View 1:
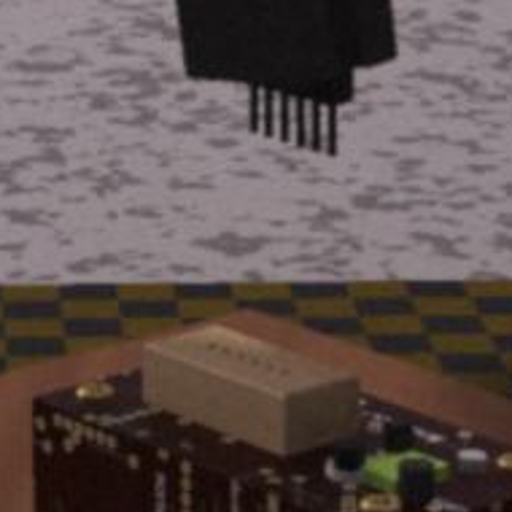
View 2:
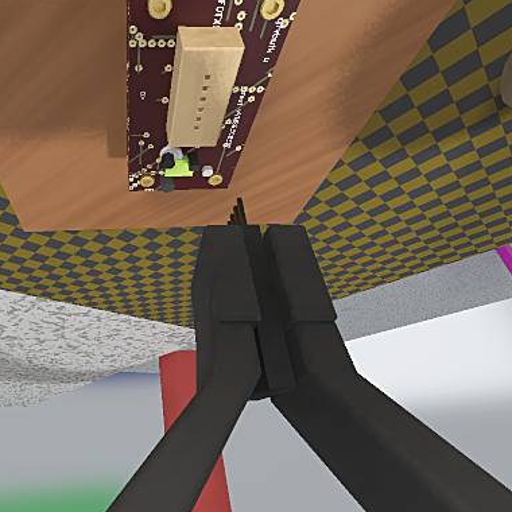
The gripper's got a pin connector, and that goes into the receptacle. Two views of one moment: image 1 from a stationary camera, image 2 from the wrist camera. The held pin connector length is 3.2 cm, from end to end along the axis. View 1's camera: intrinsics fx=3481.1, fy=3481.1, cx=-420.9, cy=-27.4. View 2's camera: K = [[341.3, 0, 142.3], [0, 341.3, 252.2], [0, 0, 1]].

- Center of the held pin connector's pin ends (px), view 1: (292, 144)
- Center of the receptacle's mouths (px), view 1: (249, 358)
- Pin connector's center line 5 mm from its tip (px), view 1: (292, 103)
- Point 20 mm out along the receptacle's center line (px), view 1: (249, 197)
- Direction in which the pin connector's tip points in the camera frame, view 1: [0.06, 0.97, 0.25]
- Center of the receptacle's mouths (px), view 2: (201, 105)
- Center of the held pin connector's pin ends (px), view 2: (230, 218)
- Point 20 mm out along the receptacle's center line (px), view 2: (217, 174)
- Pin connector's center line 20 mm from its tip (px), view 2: (249, 319)
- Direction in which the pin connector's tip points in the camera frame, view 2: [-0.03, -0.88, 0.47]
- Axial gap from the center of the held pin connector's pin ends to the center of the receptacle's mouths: 27.1 mm
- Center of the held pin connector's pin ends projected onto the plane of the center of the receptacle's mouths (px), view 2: (208, 122)
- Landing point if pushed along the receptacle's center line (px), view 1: (291, 364)

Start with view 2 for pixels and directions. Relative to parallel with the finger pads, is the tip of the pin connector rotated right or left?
Left

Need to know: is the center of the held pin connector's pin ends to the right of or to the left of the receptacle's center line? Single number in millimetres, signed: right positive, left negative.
0.5

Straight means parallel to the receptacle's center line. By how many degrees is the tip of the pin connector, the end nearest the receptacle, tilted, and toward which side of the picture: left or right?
2° to the right

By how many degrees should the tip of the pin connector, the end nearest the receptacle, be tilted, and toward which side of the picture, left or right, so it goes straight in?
2° to the left

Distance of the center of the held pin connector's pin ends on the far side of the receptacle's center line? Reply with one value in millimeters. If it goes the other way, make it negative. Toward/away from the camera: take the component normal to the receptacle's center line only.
5.3

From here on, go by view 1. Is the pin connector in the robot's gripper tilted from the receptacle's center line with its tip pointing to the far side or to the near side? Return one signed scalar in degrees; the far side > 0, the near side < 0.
2
